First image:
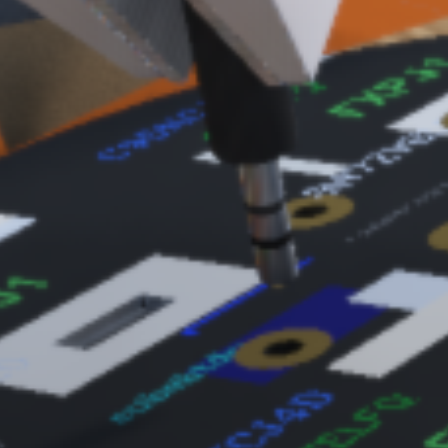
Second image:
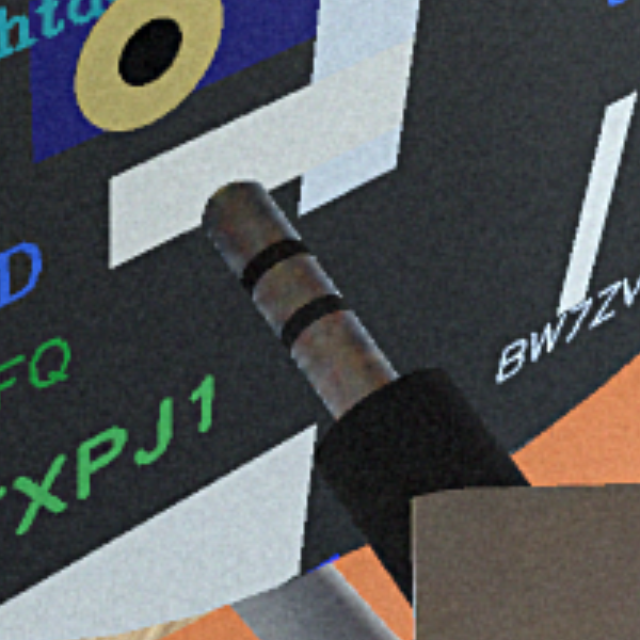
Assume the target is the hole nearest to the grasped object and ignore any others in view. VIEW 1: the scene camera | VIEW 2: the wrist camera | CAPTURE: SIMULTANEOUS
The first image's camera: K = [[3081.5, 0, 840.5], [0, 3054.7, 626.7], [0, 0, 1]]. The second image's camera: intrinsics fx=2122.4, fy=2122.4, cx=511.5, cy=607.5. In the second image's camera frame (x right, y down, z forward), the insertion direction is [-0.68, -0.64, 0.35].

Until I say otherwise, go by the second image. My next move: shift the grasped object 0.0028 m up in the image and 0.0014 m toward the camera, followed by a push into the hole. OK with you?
Not yet. Tilt the grasped object's rear end 11° up in the image and 3° toward the camera, pivoting on its tip. Then make that move, and slide it straight in.
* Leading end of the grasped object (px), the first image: (279, 278)
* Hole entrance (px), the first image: (283, 348)
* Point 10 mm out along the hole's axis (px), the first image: (260, 246)
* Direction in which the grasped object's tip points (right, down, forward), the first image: [0.03, 0.77, 0.64]
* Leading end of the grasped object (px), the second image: (227, 198)
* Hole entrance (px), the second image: (149, 51)
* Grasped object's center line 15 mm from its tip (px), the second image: (396, 439)
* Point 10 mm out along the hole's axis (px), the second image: (283, 169)
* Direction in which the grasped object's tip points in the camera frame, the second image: [-0.55, -0.79, 0.28]
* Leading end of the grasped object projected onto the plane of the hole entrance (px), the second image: (126, 107)
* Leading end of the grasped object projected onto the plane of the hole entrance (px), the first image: (296, 358)
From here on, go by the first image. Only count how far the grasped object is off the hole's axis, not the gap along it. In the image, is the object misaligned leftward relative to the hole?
No
